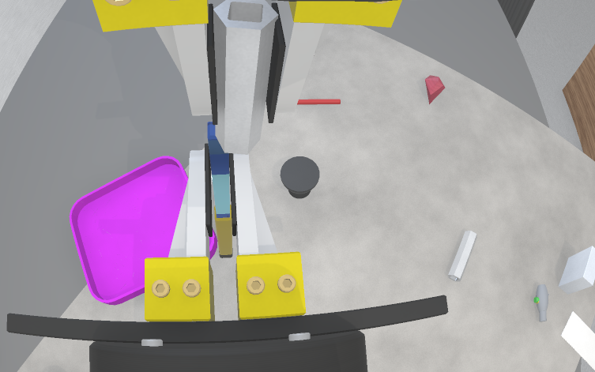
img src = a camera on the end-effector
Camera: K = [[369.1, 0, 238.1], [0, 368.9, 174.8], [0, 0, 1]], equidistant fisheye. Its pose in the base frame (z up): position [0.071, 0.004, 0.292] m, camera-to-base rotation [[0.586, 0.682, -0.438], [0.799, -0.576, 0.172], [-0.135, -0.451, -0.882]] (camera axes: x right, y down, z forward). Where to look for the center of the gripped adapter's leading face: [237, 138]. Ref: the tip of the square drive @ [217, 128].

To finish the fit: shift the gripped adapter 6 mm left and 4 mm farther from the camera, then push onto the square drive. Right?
Not yet. Tilt the gripped adapter's tail end 3.0° closer to the camera, pivoting on its leading end. Turn it 8.0° counterclockwise, as seen from its tail end. Then make that move, and guide it straight on.
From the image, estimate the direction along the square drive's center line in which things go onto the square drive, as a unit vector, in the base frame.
[-0.10, -0.11, -0.99]
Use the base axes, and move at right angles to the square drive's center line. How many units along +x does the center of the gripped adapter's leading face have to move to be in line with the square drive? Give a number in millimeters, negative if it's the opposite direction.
-6
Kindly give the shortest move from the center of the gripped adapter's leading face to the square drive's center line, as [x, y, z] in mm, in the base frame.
[-6.4, -2.6, 0.9]
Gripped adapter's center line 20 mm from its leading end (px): [240, 92]
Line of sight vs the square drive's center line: 33.6°
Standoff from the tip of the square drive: 1 mm
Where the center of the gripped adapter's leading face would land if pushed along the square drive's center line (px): [237, 138]
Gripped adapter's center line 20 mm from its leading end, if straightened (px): [238, 95]
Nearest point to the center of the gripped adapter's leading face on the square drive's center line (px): [217, 127]
